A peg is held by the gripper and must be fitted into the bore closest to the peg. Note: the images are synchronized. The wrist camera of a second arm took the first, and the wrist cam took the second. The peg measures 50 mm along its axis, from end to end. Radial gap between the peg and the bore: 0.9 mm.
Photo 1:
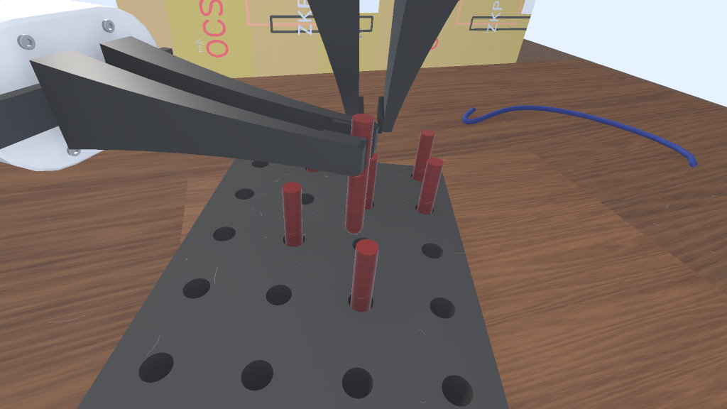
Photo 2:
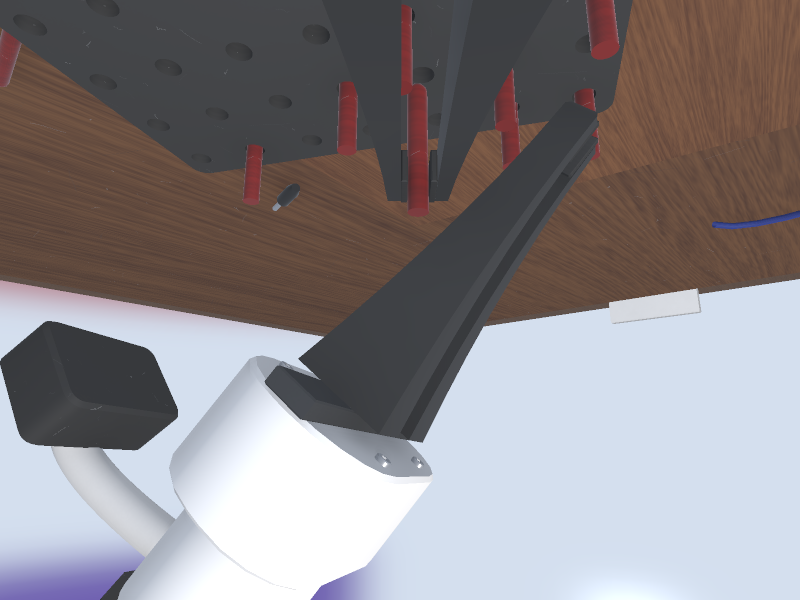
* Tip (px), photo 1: x=353, y=231
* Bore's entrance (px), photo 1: x=363, y=245
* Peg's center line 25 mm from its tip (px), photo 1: x=357, y=181
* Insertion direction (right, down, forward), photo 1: [-0.07, 0.80, 0.59]
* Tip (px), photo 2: x=416, y=85
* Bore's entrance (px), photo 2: x=422, y=75
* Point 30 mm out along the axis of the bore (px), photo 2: x=422, y=145
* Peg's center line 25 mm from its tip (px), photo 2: x=417, y=146
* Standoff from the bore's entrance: 7.8 mm
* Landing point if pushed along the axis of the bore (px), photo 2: x=416, y=67
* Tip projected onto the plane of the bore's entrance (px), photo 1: x=352, y=245
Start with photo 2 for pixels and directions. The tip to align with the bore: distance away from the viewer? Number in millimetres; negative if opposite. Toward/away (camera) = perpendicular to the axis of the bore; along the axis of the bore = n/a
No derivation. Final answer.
+4.4
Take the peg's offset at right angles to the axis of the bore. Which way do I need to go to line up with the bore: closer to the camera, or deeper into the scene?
Deeper into the scene.
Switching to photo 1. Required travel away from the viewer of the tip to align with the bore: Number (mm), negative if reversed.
+1.0
